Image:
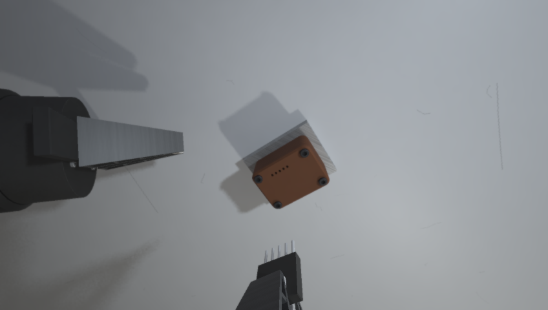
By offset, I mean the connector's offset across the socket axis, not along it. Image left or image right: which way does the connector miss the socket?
Image right
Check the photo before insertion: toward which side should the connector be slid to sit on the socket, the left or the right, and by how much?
The left, 2.3 mm
